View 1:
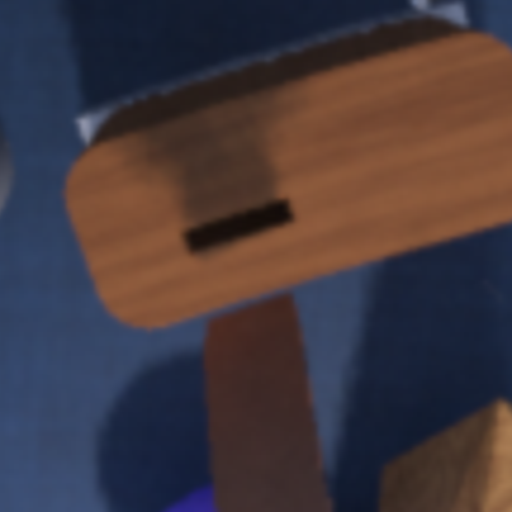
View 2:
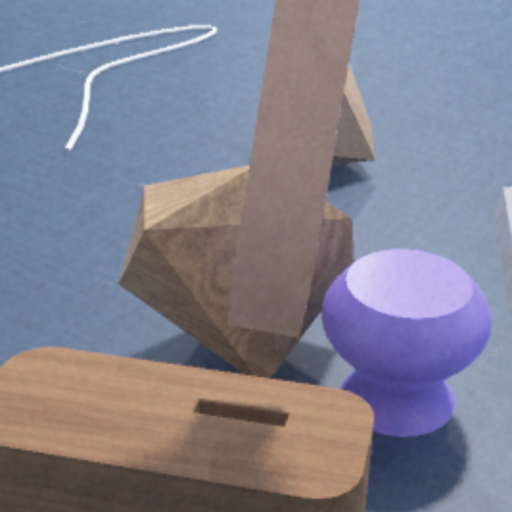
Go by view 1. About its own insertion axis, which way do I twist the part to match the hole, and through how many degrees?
Clockwise, through 4 degrees.

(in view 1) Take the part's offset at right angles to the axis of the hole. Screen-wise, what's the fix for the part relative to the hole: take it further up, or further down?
Take it further up on the screen.

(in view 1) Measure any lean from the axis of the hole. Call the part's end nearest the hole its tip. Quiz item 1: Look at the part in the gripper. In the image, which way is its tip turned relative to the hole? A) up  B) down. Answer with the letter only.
A

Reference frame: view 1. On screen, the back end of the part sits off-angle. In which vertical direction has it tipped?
Down

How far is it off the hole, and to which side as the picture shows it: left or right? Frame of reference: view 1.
1.1 mm to the right

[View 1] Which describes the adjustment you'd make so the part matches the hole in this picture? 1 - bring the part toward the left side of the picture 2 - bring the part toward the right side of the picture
1

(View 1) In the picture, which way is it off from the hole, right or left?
right

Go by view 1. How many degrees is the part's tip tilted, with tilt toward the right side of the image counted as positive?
-2°
